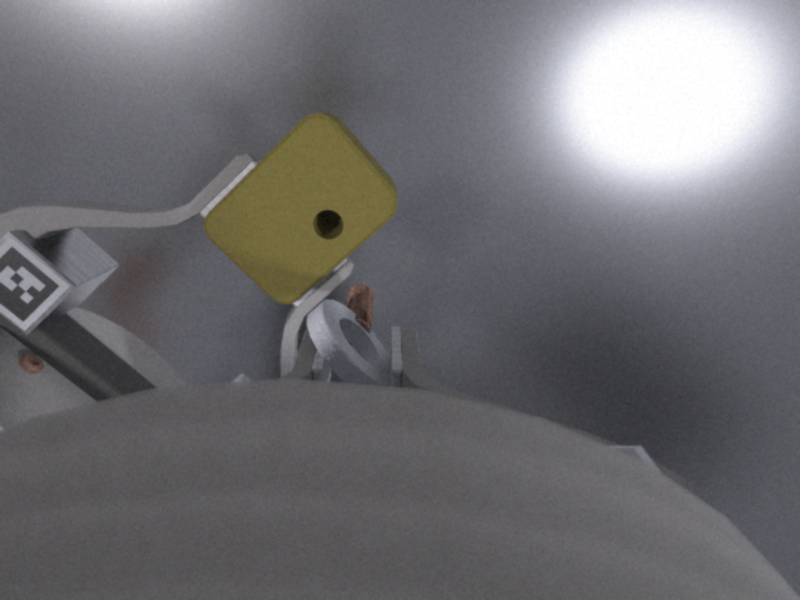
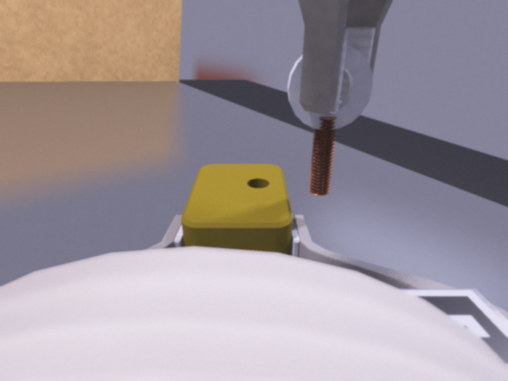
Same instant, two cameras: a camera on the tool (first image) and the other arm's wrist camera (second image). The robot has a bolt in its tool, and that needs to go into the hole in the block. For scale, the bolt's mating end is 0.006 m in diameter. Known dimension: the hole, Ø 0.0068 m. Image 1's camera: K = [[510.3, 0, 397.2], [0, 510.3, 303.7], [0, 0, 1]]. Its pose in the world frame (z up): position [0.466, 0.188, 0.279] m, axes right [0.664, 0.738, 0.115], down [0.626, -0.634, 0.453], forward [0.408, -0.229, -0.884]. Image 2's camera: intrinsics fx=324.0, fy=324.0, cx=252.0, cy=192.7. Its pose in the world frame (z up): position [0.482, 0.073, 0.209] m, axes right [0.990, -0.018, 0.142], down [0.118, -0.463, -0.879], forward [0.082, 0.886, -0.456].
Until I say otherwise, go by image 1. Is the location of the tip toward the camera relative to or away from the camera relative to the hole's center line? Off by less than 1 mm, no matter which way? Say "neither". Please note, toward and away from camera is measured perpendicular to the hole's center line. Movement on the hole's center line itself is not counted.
Away

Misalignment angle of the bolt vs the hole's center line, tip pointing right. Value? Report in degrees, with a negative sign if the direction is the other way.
0

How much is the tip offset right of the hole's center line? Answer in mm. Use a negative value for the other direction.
+11.5

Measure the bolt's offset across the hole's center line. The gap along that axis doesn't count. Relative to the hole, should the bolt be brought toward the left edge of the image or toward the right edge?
It should be brought toward the left edge.

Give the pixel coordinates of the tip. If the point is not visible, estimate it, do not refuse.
[361, 295]

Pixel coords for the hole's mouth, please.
[328, 224]

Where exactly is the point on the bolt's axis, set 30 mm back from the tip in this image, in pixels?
[352, 350]

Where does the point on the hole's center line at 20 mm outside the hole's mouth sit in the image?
[317, 247]

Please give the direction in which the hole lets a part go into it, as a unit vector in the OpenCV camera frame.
[-0.02, -0.36, 0.93]

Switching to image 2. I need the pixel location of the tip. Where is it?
[319, 191]

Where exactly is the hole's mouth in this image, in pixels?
[258, 183]

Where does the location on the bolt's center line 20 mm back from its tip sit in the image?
[325, 122]

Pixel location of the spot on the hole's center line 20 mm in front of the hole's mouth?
[258, 117]

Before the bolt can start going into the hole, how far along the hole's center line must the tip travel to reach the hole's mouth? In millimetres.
0.2 mm

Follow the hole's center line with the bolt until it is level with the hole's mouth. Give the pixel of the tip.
[318, 192]

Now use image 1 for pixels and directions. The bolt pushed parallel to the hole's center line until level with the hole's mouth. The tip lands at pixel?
[361, 294]

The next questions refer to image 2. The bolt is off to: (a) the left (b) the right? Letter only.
b

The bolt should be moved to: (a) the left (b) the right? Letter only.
a
